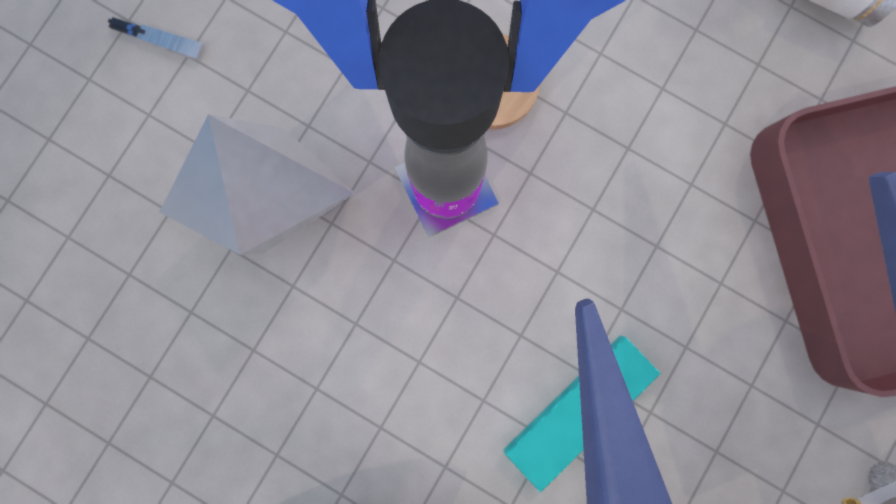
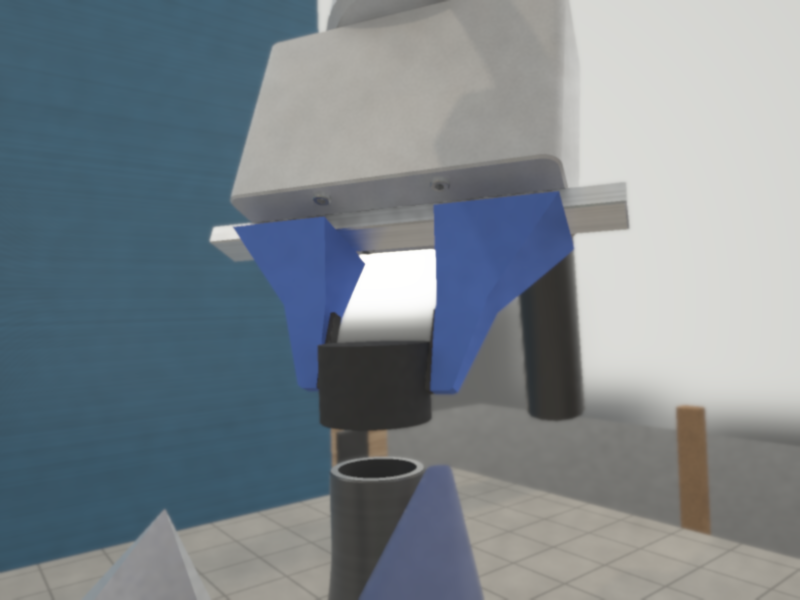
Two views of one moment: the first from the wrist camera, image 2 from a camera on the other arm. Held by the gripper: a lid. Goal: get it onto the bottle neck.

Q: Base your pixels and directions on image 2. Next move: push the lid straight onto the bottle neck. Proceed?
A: Yes. It's lined up and straight, so slide it straight on.
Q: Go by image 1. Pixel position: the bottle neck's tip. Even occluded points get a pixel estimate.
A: (445, 112)
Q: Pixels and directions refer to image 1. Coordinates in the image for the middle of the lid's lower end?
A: (444, 95)
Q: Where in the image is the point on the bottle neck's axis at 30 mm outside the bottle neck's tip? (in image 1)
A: (443, 63)
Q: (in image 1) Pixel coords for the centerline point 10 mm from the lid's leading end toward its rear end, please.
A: (444, 79)
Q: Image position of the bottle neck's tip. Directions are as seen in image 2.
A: (377, 467)
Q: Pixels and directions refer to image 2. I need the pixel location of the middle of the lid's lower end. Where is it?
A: (375, 420)
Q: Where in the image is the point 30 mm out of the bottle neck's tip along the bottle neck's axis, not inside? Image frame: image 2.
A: (373, 347)
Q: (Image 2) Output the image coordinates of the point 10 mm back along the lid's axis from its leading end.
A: (374, 380)
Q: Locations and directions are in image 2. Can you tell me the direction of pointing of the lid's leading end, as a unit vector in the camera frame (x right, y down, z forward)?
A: [0.03, 1.00, -0.02]
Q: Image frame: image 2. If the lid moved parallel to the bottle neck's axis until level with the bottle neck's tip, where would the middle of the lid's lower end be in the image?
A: (377, 467)
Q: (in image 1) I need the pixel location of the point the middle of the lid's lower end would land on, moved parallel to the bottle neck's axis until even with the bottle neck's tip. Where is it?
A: (445, 112)
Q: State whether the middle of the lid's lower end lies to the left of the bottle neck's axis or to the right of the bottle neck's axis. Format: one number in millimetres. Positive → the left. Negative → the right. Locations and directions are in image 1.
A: 0
